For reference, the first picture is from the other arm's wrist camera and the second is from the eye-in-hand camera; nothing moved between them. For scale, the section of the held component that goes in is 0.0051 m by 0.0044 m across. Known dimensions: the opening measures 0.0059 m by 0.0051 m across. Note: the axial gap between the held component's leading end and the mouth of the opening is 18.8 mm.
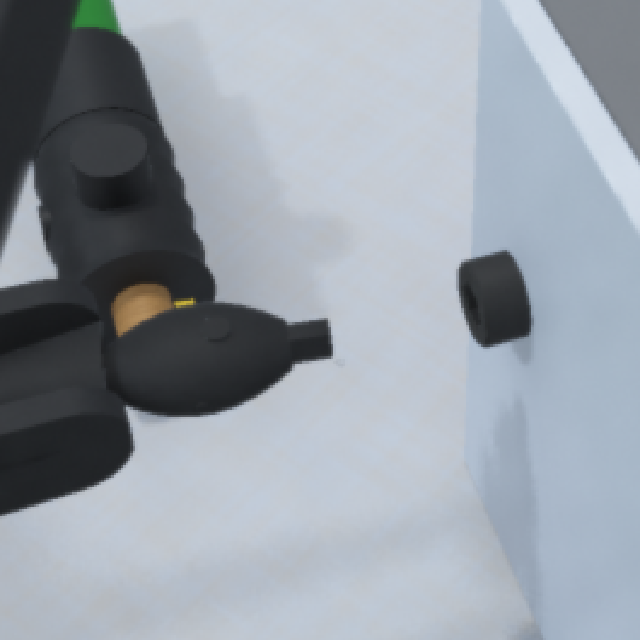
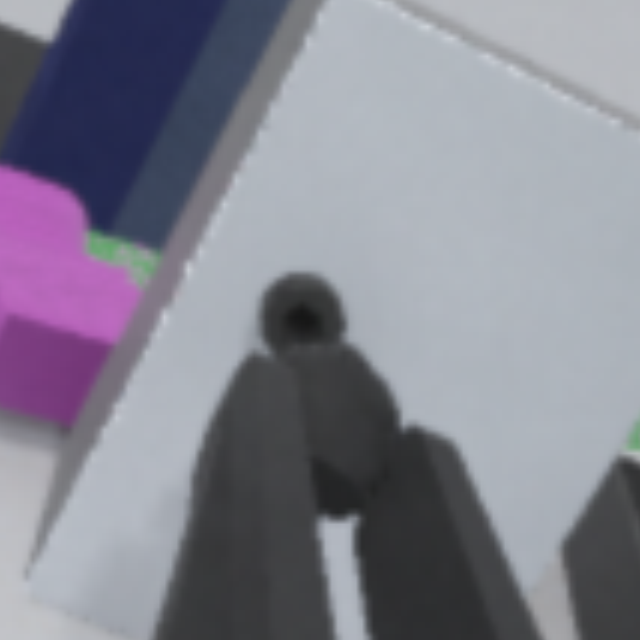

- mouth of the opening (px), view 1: [471, 305]
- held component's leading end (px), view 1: [330, 337]
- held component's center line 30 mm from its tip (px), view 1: [73, 378]
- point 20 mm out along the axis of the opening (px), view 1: [317, 348]
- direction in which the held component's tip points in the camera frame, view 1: [0.97, -0.12, 0.20]
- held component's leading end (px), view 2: [342, 359]
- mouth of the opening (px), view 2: [303, 326]
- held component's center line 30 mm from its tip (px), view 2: [322, 452]
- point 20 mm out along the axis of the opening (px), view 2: [311, 383]
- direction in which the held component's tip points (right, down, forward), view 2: [0.11, -0.23, 0.97]
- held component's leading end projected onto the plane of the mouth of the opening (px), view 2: [330, 308]
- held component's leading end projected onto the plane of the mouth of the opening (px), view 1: [478, 297]
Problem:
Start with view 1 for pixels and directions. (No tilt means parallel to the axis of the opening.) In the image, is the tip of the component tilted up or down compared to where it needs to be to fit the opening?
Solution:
down
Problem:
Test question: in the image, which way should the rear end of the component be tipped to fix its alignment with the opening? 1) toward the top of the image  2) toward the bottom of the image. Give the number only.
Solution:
2
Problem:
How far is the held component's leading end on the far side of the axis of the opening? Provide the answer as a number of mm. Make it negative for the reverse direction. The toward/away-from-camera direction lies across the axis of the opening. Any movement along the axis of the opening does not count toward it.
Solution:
-4.2
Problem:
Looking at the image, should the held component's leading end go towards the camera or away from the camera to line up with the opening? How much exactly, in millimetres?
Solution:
away, 4.2 mm
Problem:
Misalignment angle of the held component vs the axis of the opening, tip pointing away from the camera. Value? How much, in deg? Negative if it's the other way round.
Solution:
-6
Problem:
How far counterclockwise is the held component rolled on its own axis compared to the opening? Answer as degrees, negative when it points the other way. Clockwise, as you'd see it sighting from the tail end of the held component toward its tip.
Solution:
1
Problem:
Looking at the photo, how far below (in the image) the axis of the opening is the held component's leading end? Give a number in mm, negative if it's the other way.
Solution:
-0.8
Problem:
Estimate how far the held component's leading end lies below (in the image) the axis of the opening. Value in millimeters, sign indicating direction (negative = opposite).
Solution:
-0.8
